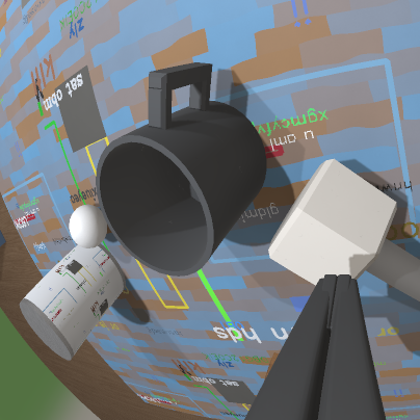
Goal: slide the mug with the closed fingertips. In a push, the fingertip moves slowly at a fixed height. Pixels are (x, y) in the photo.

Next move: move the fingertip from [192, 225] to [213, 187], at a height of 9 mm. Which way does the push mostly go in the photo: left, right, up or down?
up

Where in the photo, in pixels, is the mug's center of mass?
[190, 168]

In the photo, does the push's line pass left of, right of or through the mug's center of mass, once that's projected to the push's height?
Right of it

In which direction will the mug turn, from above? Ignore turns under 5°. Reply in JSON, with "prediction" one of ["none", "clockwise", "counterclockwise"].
{"prediction": "counterclockwise"}
